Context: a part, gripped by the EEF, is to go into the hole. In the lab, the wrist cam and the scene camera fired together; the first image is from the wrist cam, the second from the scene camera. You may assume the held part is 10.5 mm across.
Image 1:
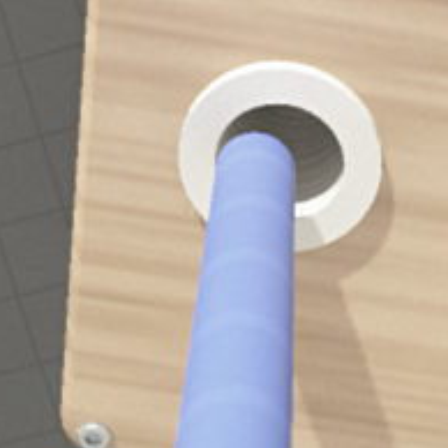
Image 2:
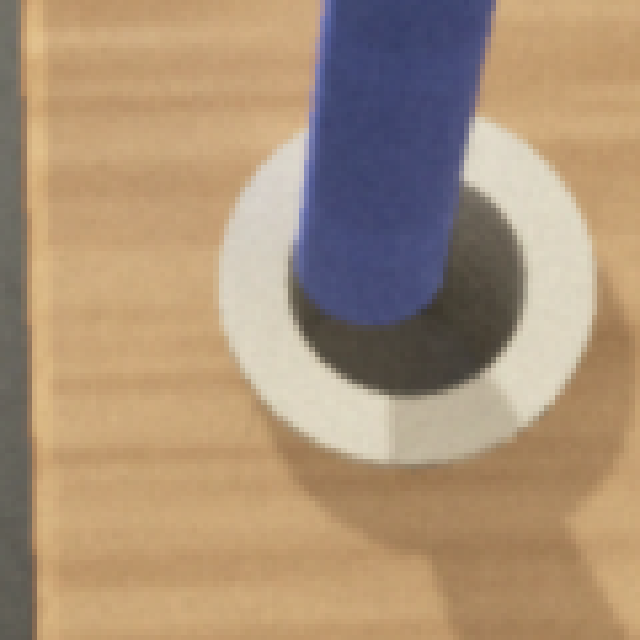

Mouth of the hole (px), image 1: [279, 163]
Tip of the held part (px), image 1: [255, 173]
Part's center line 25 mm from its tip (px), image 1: [250, 233]
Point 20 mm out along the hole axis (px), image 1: [267, 242]
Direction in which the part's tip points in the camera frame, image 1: [0.00, -0.49, 0.87]
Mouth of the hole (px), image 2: [407, 280]
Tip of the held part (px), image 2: [369, 261]
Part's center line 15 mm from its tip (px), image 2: [388, 134]
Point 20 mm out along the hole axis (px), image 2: [429, 176]
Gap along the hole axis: 3.8 mm
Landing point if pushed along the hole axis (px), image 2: [366, 279]
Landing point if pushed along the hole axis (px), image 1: [257, 158]
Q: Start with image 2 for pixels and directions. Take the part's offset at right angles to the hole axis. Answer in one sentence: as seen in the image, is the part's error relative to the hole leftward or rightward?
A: Its error is leftward.
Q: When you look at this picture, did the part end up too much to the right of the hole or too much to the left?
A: left
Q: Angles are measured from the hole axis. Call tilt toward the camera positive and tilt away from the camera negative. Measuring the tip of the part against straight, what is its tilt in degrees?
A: +13°
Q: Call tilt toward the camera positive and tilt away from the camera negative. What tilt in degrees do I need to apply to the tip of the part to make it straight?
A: -13°
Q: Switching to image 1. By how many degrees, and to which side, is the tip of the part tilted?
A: 2° to the left
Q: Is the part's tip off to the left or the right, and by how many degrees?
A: The left, 2°
